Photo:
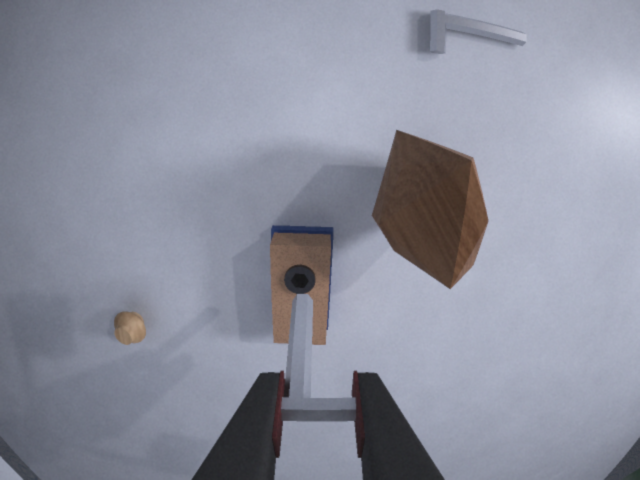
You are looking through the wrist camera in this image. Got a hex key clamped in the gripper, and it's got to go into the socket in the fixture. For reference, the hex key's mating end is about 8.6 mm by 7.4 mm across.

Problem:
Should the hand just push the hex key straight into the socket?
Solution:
Not yet. Swing the hex key's tail end 10° towards the camera, pivoting on its tip. Twist it 2° clockwise, as seen from its tail end. Move the hex key 2.2 mm left and 5.5 mm away from the camera. Then guide it straight in.
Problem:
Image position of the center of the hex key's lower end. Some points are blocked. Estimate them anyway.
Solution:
(302, 299)
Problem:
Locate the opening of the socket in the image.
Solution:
(299, 280)
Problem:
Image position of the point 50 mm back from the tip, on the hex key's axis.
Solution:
(296, 406)
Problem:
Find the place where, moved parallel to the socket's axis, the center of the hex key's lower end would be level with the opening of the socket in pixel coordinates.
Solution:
(305, 271)
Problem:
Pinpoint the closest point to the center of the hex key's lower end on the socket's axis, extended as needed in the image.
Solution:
(296, 310)
